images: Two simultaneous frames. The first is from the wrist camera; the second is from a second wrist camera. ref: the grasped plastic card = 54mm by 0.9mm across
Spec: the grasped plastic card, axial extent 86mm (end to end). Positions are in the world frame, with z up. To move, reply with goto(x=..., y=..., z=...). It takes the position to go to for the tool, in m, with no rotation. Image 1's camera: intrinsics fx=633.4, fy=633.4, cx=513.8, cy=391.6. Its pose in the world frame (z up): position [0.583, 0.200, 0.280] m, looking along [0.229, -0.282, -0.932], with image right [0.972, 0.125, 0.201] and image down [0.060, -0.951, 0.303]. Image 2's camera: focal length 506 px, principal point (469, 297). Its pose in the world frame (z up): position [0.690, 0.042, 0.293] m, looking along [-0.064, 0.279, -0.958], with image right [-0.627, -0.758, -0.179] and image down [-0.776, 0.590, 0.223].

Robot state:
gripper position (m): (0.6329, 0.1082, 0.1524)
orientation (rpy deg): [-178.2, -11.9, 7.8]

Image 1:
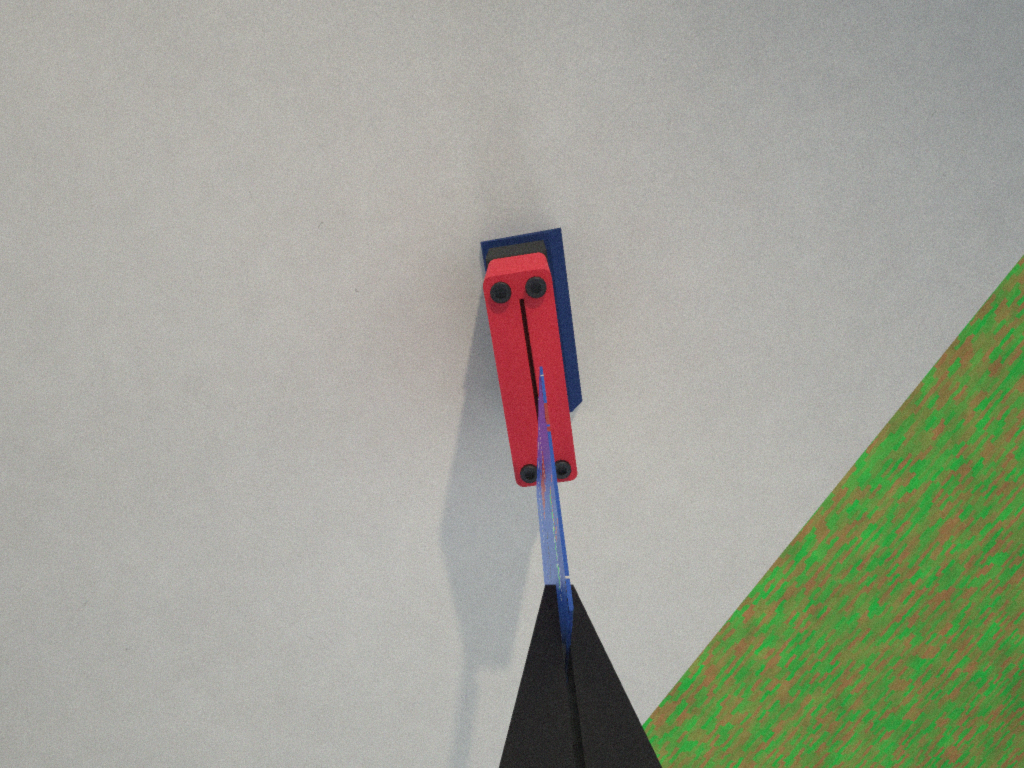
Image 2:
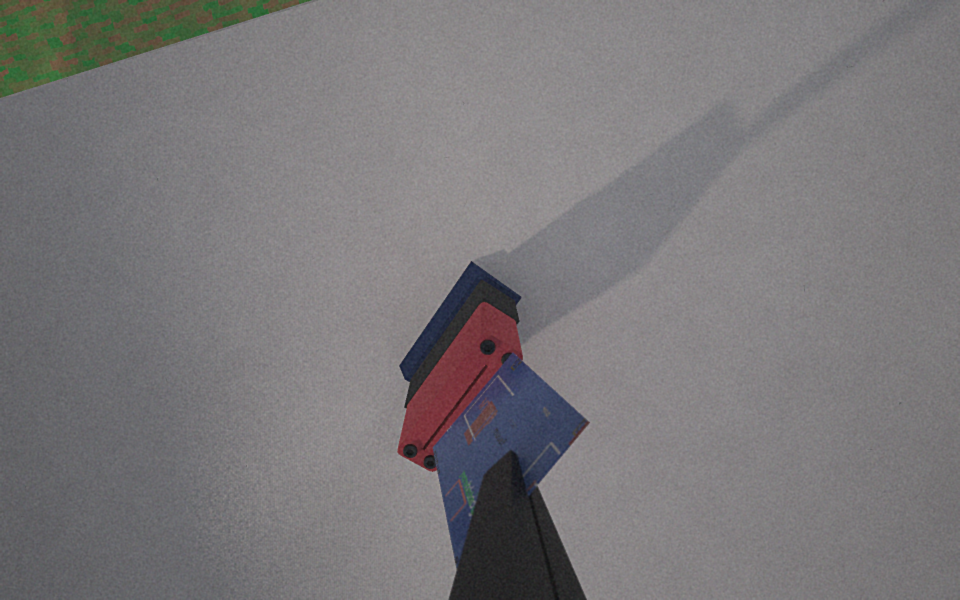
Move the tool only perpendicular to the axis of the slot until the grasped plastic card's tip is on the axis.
goto(x=0.6291, y=0.1232, z=0.1525)
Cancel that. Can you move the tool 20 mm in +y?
goto(x=0.6329, y=0.1282, z=0.1524)
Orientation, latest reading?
[-178.2, -11.9, 7.8]
